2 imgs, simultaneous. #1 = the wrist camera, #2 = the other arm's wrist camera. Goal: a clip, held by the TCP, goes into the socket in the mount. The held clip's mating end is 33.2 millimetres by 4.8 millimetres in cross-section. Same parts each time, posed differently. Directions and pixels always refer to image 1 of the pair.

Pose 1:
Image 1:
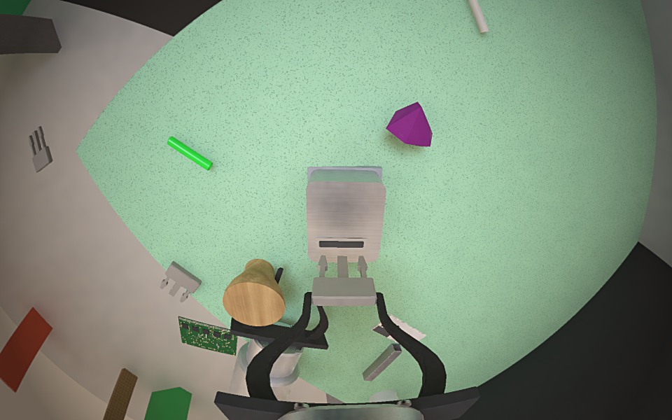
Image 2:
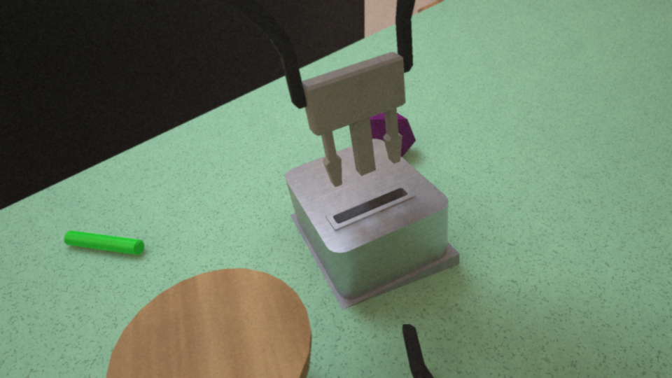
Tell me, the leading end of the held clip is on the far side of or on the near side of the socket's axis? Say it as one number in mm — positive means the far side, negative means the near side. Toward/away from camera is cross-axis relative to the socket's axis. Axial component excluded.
0.0

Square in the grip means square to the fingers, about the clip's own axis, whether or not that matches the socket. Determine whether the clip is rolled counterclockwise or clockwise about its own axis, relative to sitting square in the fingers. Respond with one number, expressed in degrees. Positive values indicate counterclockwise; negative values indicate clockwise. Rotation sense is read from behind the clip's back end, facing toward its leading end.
0.0

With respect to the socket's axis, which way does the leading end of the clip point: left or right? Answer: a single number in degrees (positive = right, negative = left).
0.0

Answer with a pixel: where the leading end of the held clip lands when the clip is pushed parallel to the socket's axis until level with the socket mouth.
[341, 244]

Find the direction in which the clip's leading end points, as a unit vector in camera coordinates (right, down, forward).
[-0.01, -0.42, 0.91]

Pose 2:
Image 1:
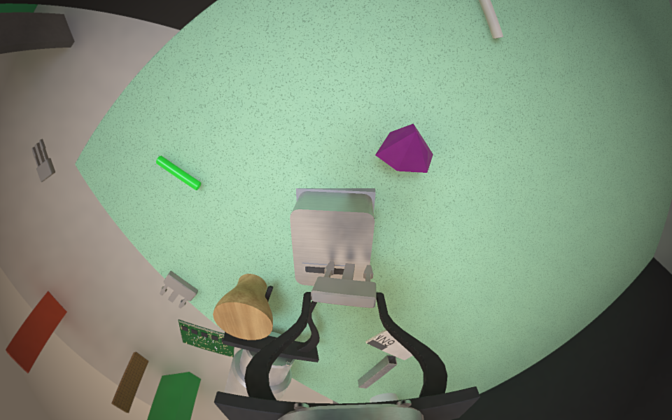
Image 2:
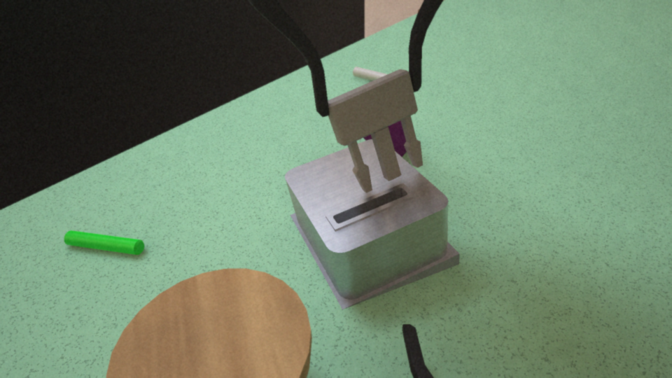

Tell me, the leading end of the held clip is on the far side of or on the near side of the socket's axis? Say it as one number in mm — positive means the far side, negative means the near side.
-8.9

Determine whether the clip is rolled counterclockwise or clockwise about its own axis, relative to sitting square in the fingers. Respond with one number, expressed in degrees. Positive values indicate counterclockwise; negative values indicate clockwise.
-1.4

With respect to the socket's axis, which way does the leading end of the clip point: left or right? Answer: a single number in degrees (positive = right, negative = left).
5.2

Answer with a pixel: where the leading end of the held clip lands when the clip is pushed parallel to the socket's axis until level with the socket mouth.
[350, 263]

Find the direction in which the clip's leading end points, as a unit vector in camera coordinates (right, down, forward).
[0.14, -0.25, 0.96]
